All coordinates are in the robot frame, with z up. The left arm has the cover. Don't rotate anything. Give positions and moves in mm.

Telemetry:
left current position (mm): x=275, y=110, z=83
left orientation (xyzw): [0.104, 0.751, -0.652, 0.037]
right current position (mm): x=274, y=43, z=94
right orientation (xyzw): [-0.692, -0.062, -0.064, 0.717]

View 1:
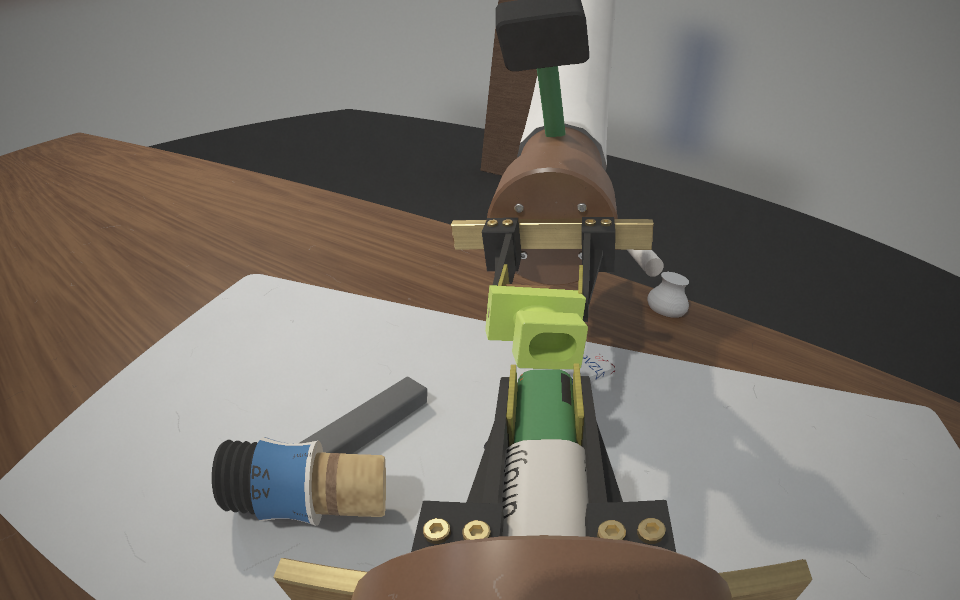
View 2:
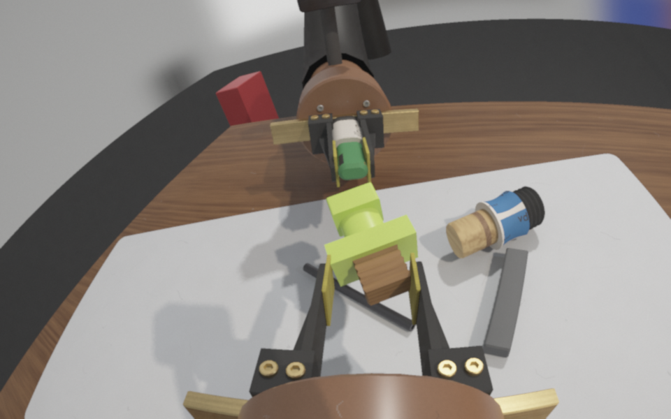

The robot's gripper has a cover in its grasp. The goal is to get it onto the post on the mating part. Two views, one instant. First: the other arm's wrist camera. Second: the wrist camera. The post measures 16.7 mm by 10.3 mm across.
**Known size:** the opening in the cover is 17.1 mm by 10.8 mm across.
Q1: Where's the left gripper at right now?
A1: x=275, y=110, z=83
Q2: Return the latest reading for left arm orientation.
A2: [0.104, 0.751, -0.652, 0.037]
